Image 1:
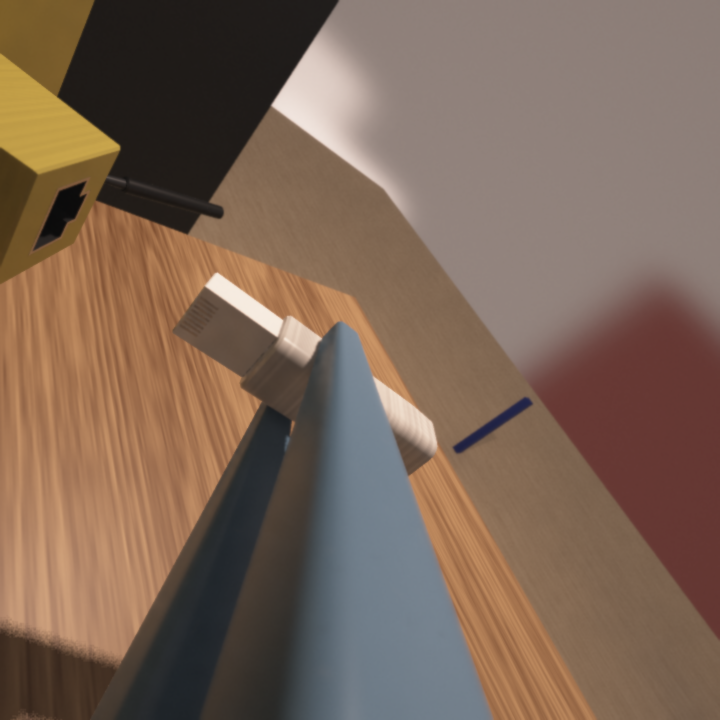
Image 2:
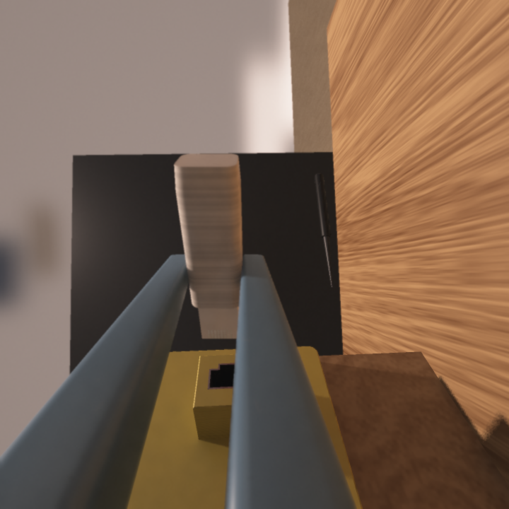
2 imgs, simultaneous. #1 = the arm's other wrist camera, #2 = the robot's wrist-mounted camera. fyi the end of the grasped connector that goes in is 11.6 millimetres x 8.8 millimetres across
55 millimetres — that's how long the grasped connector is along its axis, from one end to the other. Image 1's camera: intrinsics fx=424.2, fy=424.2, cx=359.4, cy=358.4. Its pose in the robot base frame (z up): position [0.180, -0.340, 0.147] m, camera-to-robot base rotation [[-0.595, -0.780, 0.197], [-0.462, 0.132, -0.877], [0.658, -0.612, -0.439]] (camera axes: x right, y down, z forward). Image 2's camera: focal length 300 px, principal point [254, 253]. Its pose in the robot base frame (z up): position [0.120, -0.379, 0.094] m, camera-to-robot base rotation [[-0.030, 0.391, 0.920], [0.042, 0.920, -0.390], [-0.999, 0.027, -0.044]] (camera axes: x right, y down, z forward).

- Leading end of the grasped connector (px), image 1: [193, 301]
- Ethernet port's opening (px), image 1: [59, 215]
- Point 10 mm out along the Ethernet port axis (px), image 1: [119, 256]
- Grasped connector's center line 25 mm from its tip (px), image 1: [305, 377]
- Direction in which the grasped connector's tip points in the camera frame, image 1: [-0.75, -0.56, -0.35]
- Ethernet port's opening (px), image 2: [227, 378]
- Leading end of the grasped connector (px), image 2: [221, 331]
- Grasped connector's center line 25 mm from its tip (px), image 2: [216, 268]
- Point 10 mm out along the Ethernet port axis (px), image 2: [225, 359]
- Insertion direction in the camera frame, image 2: [0.00, 0.85, 0.53]
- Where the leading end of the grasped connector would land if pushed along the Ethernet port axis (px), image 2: [225, 377]
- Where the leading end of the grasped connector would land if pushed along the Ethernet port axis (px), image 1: [62, 211]

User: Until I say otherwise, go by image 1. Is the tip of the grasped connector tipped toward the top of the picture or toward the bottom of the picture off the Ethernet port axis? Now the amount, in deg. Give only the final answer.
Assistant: 0 degrees

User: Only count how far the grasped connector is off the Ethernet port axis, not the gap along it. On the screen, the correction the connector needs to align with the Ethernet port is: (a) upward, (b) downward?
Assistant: (b) downward

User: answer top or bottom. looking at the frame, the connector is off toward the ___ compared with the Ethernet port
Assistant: top
